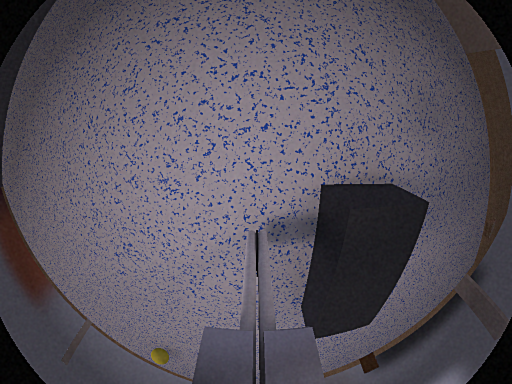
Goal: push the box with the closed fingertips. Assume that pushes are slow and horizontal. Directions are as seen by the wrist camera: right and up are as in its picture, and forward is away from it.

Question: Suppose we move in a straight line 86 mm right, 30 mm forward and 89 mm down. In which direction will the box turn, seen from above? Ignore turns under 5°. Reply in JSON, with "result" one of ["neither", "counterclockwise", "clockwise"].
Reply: {"result": "counterclockwise"}

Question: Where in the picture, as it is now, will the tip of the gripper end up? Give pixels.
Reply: (335, 307)

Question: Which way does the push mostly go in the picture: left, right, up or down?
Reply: right

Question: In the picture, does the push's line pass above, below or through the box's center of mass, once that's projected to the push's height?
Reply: Below it

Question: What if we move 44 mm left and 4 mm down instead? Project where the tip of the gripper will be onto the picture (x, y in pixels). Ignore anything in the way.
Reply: (196, 246)
